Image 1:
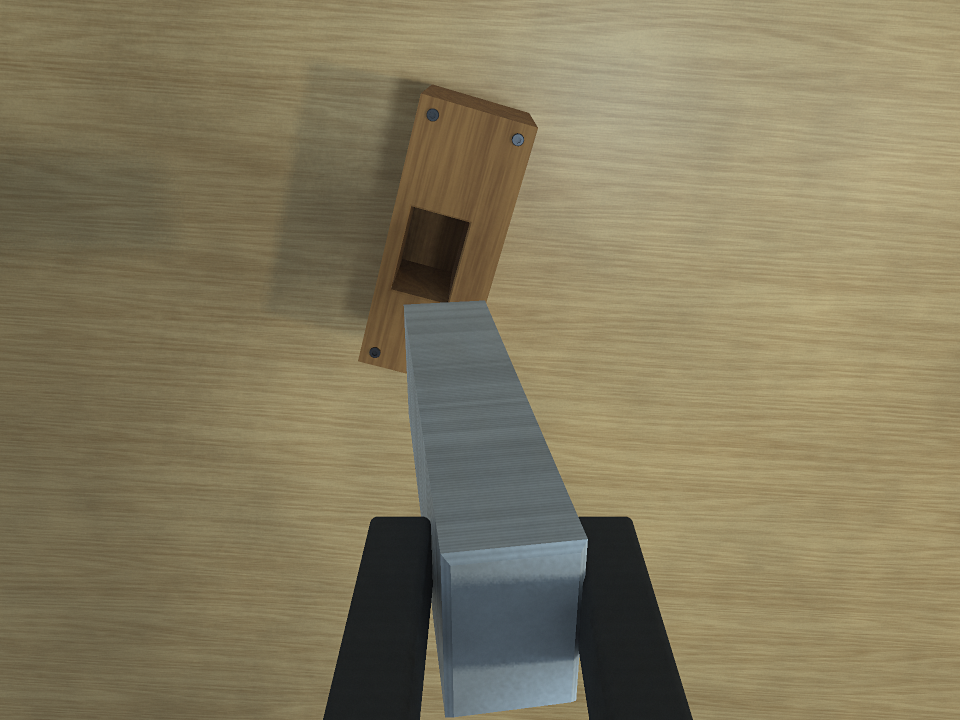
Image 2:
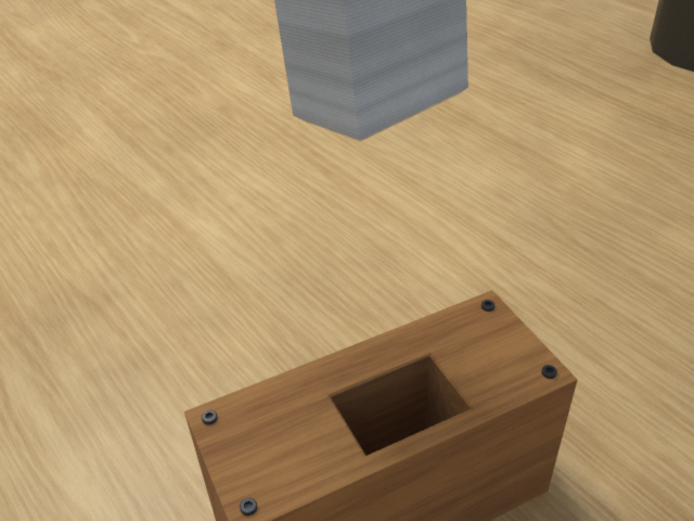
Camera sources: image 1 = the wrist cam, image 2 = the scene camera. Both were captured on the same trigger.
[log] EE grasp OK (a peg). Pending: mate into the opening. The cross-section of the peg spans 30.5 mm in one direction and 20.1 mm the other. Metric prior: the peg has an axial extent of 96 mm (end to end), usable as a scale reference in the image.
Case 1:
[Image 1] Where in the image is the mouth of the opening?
(429, 256)
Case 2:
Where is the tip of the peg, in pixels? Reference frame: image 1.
(445, 356)
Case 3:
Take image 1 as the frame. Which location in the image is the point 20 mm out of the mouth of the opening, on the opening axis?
(425, 272)
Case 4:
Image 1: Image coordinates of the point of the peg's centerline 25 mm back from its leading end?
(456, 402)
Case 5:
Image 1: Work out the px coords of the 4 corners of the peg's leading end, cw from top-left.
(408, 307), (479, 303), (479, 402), (412, 407)
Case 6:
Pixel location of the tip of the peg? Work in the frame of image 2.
(381, 106)
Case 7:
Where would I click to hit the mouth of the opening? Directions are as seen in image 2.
(399, 401)
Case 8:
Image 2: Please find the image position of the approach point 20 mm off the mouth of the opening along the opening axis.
(400, 351)
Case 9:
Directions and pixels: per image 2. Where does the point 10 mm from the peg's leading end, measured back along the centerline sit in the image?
(377, 59)
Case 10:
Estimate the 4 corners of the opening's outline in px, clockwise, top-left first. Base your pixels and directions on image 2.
(330, 395), (429, 354), (471, 407), (366, 454)
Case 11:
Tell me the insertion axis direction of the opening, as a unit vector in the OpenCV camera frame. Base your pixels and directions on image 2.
[0.03, 0.75, 0.66]
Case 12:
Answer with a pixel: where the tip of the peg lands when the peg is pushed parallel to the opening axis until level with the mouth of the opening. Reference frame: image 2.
(382, 375)
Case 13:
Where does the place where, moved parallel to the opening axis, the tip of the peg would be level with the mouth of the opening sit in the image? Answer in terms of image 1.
(456, 265)
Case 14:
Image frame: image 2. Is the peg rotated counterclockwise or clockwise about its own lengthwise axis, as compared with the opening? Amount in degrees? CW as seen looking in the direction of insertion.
16° counterclockwise
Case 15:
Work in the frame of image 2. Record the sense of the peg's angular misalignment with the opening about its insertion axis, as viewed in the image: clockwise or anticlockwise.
anticlockwise
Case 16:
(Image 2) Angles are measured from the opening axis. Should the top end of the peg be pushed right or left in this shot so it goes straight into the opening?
Right.
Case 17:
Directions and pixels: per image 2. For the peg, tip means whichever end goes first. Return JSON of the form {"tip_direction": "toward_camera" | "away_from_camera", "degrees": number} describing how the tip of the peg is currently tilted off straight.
{"tip_direction": "toward_camera", "degrees": 7}
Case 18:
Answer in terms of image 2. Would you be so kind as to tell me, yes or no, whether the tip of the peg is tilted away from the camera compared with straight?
No
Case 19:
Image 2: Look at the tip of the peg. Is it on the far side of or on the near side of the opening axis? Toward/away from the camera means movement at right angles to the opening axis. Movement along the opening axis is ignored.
far side
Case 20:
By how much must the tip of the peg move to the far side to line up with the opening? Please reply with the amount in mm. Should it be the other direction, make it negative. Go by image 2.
-9
